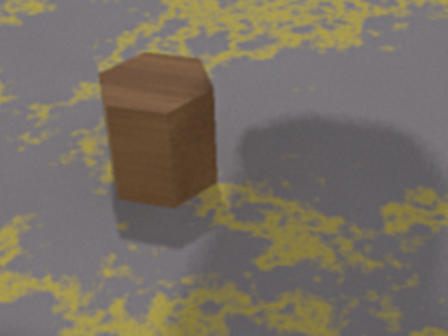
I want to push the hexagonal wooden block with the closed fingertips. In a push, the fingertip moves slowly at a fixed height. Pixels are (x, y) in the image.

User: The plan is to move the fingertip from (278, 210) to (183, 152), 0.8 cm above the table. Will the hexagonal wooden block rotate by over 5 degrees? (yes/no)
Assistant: yes
